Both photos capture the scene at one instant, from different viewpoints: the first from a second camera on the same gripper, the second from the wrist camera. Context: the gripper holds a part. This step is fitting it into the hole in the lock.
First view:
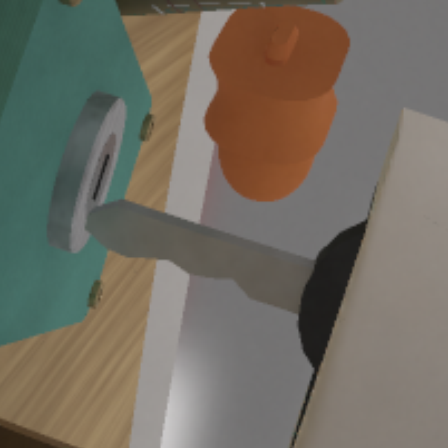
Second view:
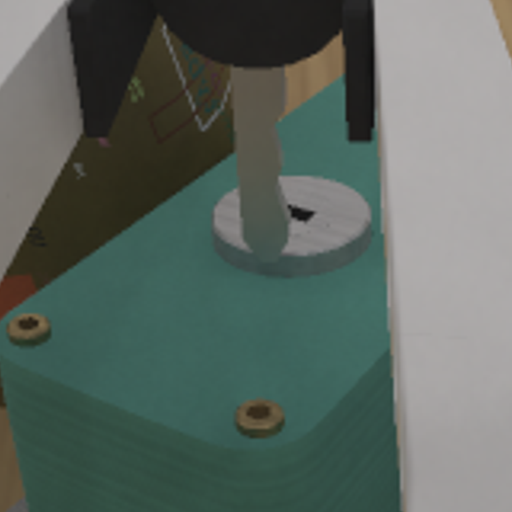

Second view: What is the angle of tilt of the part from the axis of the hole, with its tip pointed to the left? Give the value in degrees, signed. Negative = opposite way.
0
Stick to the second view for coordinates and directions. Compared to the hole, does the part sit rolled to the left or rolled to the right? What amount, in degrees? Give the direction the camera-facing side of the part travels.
25 degrees right
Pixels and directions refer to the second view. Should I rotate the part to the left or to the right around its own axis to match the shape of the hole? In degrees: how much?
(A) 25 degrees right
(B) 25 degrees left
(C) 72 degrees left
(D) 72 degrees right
B
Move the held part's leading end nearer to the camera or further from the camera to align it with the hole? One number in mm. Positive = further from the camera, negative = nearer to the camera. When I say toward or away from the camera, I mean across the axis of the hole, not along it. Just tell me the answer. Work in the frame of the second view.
+14.9
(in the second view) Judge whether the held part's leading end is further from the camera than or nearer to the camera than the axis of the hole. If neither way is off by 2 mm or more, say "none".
Nearer
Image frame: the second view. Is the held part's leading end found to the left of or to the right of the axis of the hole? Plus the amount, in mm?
2.9 mm left
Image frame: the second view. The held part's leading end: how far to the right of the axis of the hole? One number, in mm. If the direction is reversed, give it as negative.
-2.9
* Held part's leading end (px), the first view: (89, 217)
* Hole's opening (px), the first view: (100, 176)
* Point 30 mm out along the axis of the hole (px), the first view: (318, 244)
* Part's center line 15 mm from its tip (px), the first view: (211, 258)
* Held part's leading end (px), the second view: (270, 255)
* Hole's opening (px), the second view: (290, 212)
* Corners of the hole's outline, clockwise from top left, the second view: (264, 211), (276, 201), (316, 212), (305, 222)
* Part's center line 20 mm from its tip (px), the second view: (260, 110)
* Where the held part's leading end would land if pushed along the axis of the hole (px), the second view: (271, 272)
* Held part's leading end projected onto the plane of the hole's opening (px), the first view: (69, 211)
